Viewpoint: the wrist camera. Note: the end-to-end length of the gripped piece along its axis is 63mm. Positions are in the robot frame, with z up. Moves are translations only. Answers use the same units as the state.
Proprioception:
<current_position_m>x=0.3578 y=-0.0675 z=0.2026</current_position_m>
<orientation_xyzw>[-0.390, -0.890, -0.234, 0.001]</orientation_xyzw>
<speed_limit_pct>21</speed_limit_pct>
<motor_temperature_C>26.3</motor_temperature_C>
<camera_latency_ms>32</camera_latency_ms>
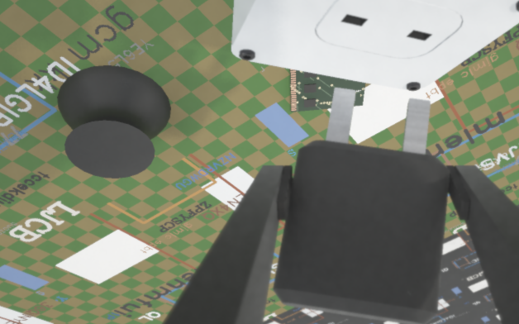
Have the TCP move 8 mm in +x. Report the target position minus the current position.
x=0.0080 y=0.0000 z=0.0000
